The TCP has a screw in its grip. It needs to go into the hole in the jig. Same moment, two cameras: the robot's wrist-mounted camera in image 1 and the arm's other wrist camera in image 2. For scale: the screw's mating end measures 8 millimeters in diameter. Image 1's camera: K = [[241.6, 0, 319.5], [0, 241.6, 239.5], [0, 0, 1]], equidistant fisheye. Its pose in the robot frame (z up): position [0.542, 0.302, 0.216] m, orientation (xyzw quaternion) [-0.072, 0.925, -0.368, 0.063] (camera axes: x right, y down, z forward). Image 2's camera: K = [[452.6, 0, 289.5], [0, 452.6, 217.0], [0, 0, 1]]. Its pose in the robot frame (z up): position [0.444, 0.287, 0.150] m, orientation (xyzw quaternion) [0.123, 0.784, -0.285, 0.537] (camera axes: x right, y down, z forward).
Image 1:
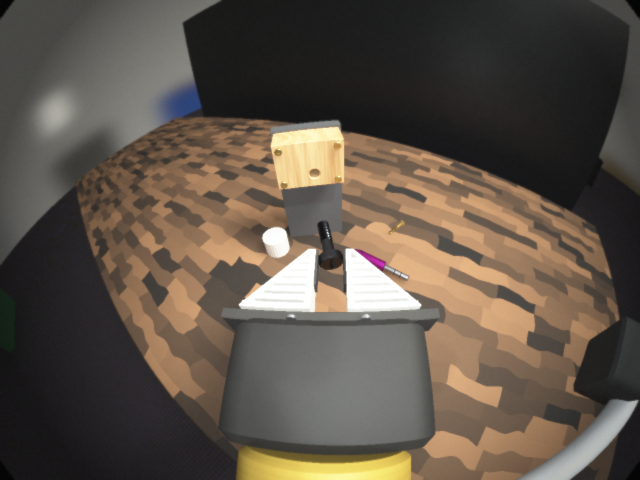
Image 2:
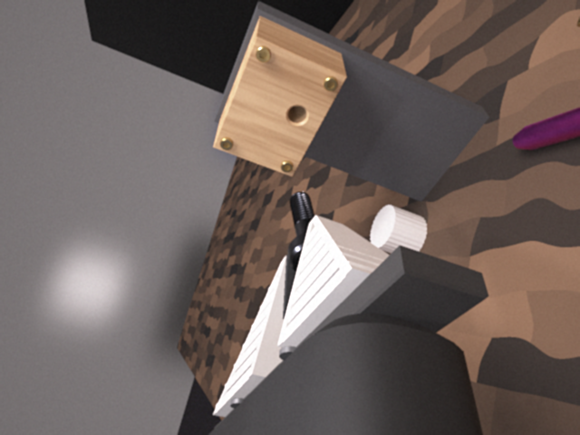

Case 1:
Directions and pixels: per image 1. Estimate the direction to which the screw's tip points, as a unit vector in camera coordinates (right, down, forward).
[-0.16, -0.77, 0.61]
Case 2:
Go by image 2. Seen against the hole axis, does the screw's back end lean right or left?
right
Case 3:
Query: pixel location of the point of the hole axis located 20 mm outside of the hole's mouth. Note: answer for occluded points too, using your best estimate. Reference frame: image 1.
(316, 186)
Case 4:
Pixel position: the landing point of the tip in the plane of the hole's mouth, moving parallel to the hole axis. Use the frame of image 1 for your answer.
(314, 173)
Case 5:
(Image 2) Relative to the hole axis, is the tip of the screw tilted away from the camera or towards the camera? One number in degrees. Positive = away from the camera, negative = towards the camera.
0.6
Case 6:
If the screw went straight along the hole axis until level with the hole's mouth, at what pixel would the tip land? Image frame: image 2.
(297, 115)
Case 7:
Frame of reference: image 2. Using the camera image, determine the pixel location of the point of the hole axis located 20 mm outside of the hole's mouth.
(297, 136)
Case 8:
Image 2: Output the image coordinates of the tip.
(299, 199)
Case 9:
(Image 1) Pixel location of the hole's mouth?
(314, 173)
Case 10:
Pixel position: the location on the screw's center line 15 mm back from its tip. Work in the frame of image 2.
(305, 225)
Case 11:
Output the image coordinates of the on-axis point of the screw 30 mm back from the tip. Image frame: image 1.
(331, 260)
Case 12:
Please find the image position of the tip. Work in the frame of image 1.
(322, 224)
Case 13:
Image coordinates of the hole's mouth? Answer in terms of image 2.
(297, 115)
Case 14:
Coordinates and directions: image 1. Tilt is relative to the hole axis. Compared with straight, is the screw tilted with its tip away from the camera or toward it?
It's tilted with its tip toward the camera.
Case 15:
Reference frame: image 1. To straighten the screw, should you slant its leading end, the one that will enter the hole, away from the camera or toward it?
away
